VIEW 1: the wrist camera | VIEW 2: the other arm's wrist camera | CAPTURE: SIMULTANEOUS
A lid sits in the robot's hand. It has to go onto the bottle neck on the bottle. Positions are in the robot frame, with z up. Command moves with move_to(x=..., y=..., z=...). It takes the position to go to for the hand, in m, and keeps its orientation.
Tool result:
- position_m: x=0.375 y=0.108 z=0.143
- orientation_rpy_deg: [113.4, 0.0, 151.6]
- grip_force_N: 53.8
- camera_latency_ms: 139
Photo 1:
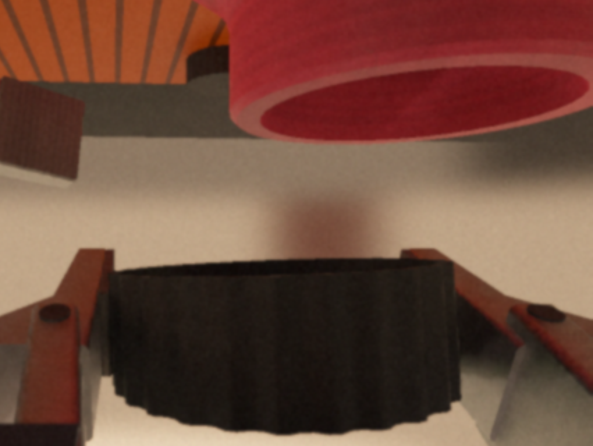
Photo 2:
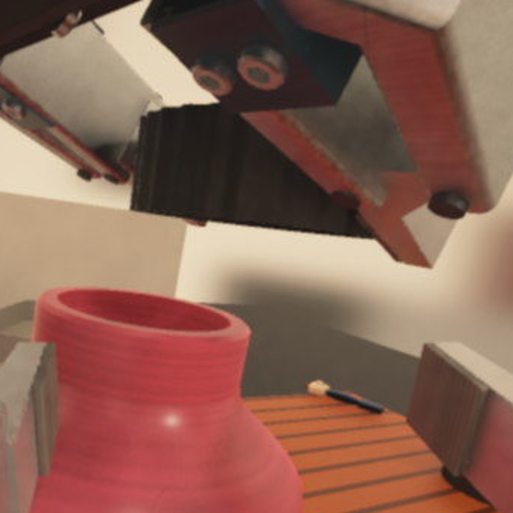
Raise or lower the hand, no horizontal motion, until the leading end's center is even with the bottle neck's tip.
move_to(x=0.375, y=0.108, z=0.120)

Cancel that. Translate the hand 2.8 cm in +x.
move_to(x=0.403, y=0.108, z=0.143)
